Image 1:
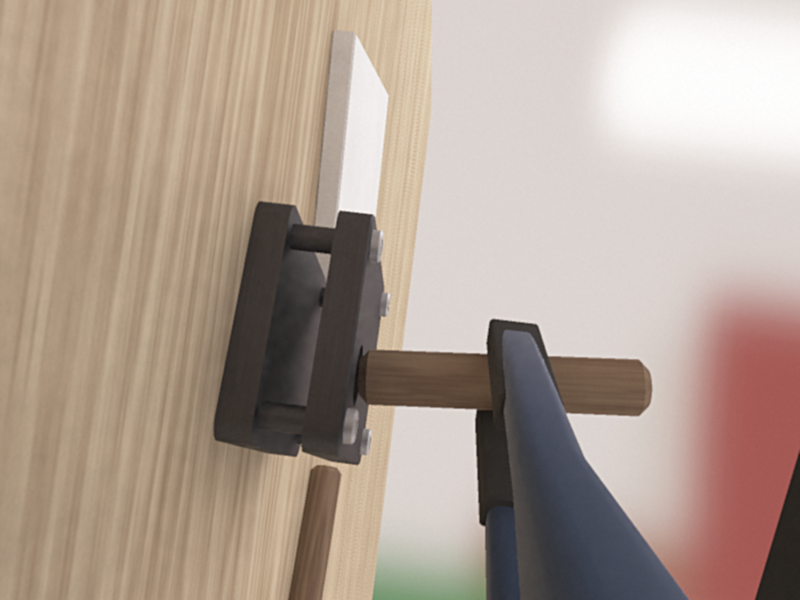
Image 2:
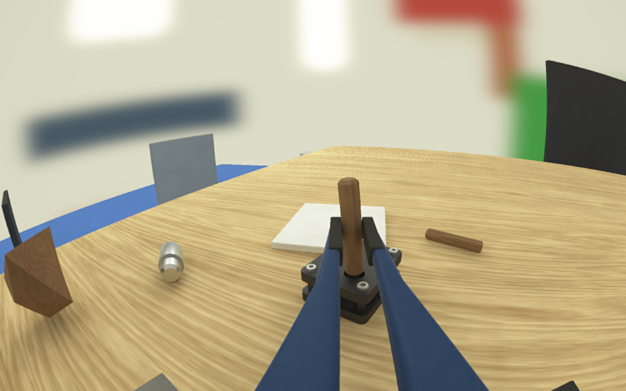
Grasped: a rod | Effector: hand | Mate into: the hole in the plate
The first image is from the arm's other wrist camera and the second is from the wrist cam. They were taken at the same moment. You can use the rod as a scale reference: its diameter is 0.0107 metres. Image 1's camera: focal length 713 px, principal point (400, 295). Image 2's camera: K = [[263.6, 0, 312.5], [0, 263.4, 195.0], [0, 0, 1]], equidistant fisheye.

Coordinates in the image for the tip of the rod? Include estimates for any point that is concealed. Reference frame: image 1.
(360, 376)
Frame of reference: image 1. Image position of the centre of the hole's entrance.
(358, 375)
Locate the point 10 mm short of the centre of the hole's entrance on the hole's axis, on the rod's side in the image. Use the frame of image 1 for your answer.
(409, 382)
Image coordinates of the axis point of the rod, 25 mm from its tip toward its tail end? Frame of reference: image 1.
(491, 381)
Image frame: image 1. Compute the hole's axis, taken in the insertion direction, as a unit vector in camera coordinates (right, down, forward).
[-0.99, -0.12, 0.05]
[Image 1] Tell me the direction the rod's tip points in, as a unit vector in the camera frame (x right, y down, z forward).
[-1.00, -0.03, 0.07]
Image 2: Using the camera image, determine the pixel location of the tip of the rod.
(354, 272)
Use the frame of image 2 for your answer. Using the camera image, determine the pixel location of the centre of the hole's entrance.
(354, 273)
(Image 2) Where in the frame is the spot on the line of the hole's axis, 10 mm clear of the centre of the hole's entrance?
(355, 258)
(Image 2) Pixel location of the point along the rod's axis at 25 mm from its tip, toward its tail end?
(352, 232)
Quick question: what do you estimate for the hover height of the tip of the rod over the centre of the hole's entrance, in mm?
0.5
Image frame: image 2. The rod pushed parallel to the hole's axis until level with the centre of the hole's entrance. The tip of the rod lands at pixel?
(354, 272)
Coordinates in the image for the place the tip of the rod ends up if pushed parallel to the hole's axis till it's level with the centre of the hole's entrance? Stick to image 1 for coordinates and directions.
(358, 376)
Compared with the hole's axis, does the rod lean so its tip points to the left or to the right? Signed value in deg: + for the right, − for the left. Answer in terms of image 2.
5
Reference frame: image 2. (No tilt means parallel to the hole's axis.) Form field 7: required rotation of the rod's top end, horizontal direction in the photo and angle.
Right, 5°
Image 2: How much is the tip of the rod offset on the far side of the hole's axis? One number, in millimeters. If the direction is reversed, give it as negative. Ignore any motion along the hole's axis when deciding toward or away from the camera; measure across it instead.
0.4
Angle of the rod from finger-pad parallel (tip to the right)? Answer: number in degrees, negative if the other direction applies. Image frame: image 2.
5
